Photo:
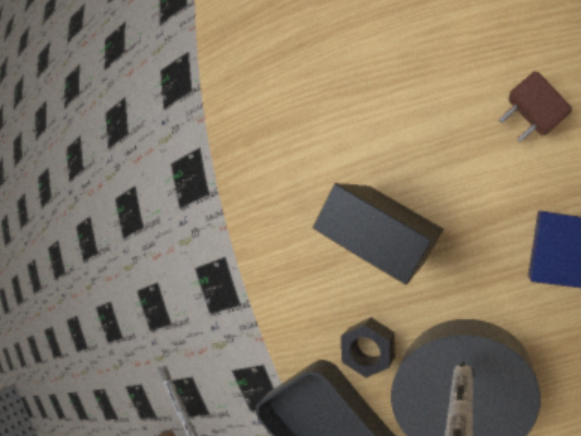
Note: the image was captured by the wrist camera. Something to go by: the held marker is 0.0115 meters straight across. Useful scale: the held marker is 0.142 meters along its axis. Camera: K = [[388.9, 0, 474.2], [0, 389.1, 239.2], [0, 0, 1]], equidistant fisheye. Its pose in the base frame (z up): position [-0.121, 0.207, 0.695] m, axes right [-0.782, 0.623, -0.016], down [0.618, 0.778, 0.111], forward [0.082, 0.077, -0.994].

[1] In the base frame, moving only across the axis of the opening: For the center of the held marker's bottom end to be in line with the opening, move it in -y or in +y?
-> +y
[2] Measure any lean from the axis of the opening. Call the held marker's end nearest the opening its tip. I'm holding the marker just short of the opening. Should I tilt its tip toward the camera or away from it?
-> Toward the camera.
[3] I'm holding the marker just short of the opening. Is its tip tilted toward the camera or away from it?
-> Away from the camera.
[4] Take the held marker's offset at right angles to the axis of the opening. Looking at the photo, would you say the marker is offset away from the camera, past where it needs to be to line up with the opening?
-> No
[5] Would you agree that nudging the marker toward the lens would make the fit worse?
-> Yes
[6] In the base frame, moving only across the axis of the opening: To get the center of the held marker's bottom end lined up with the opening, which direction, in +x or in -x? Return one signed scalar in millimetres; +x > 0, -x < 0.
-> 7.0
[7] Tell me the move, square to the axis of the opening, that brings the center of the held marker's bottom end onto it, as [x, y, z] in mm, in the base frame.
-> [7.0, 11.4, 0.0]
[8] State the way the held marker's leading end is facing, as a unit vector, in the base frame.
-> [0.08, 0.07, -0.99]
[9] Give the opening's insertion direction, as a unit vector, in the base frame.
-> [0.00, 0.00, -1.00]
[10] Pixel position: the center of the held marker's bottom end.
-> (463, 362)
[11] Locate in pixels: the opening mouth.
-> (466, 374)
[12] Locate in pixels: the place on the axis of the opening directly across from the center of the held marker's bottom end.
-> (466, 379)
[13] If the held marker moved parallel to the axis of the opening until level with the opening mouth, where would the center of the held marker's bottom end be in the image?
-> (464, 356)
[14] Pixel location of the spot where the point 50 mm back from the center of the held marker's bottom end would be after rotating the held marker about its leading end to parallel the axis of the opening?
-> (459, 399)
